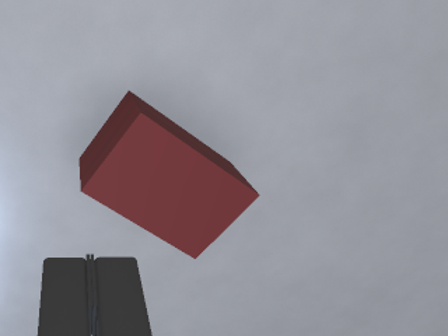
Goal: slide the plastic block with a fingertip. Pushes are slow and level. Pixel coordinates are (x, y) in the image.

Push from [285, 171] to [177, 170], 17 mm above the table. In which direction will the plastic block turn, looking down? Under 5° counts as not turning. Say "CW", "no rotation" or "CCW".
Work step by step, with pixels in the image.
In the image, it goes mostly left.
The center of mass is at [162, 175]. Projected to the push's height, it's at [159, 169].
The push's line passes through the center of mass.
Pushing left, through the center of mass, slides it with almost no turn.
Answer: no rotation
